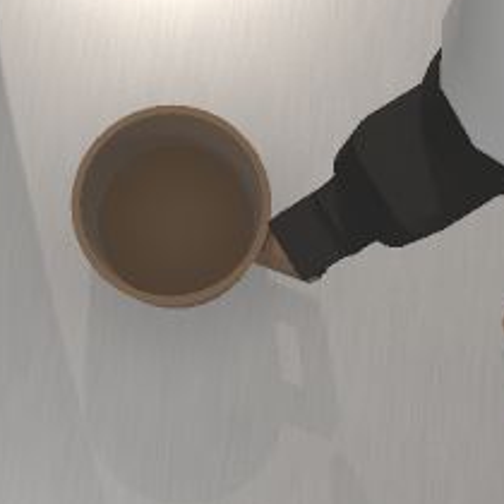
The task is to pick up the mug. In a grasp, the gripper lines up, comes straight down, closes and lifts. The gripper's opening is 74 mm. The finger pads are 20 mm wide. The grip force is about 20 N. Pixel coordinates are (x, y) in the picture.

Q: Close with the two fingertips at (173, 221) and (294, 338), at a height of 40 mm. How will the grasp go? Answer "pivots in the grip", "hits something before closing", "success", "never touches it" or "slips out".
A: success
